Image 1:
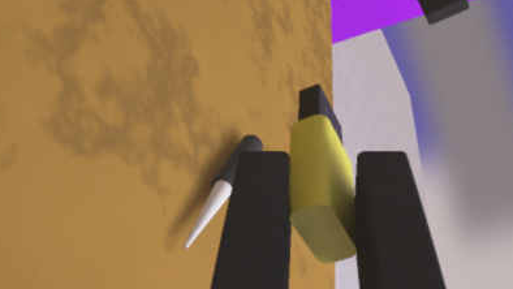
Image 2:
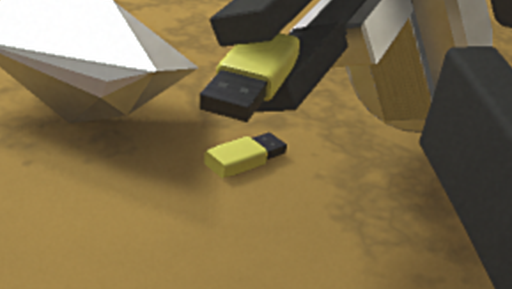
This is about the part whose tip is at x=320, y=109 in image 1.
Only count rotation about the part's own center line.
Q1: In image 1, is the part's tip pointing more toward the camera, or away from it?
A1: Away

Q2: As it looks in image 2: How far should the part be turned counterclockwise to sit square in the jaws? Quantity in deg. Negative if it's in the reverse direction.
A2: +24

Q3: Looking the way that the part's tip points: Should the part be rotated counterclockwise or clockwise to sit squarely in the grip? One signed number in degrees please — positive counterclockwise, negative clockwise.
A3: -24
